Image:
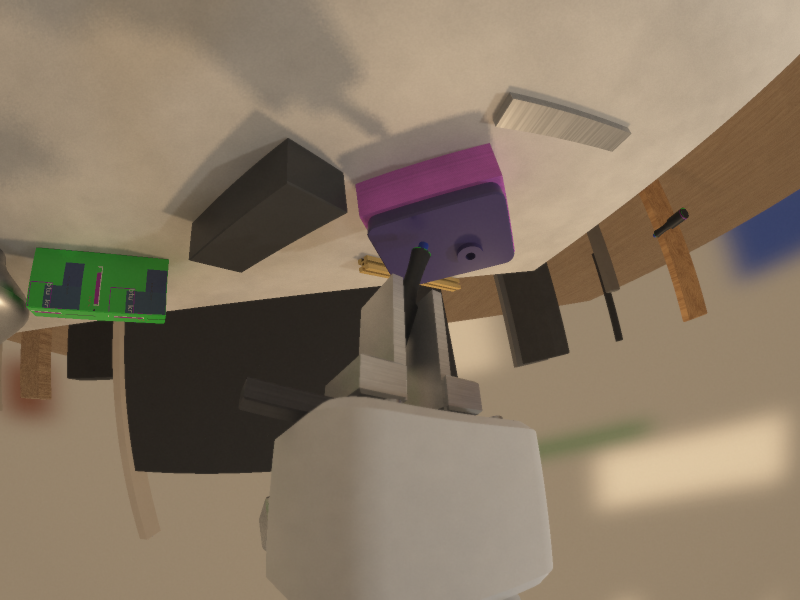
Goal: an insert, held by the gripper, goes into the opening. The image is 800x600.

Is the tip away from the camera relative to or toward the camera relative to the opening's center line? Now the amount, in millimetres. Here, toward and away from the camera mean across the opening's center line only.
Toward, 15 mm

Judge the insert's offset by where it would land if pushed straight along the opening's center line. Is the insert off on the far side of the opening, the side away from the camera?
No

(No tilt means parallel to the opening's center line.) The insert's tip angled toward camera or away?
toward

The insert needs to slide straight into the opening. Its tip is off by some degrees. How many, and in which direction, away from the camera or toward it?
7 degrees, toward the camera.

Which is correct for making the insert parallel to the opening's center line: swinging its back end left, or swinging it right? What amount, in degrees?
Right, 20°

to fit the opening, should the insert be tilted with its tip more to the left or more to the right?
left

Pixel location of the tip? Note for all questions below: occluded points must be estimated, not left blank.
(423, 244)

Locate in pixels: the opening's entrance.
(470, 256)

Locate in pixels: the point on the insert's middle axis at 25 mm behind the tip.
(407, 294)

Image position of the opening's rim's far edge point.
(471, 259)

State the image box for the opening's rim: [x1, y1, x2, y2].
[465, 252, 475, 260]

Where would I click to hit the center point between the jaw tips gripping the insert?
(400, 299)

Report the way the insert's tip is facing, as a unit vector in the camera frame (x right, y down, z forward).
[0.29, -0.86, 0.43]

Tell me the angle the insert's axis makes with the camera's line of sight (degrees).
54°

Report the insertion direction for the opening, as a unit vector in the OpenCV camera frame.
[-0.02, -0.79, 0.61]

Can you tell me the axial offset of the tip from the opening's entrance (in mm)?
3 mm

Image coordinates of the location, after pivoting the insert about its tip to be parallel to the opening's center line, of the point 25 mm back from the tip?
(428, 290)

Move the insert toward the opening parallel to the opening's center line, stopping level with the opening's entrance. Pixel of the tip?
(423, 239)
